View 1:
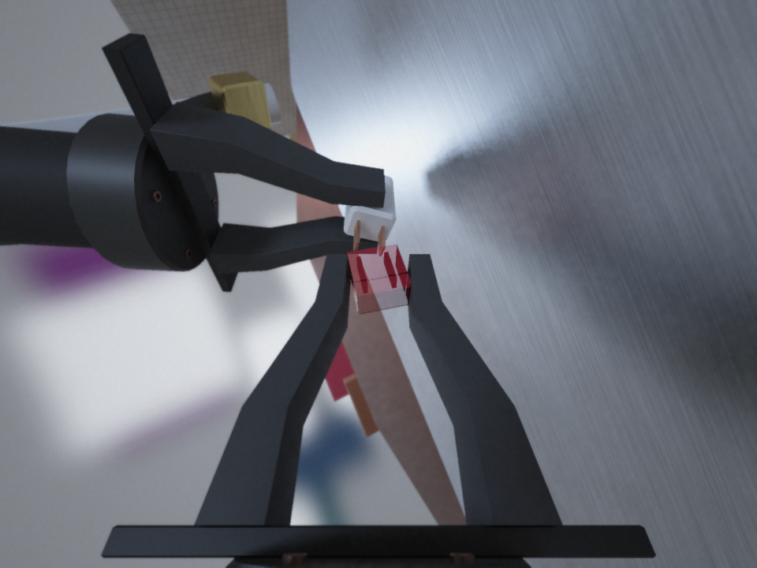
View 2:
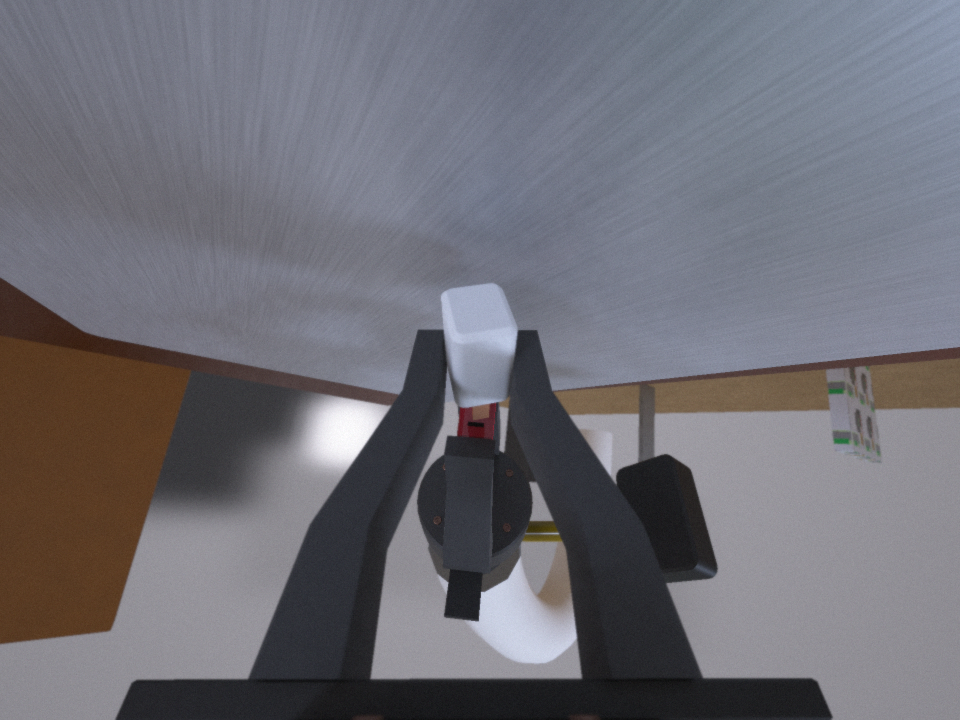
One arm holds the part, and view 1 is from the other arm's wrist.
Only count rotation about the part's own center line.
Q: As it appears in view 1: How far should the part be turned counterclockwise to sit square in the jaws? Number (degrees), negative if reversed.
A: +12
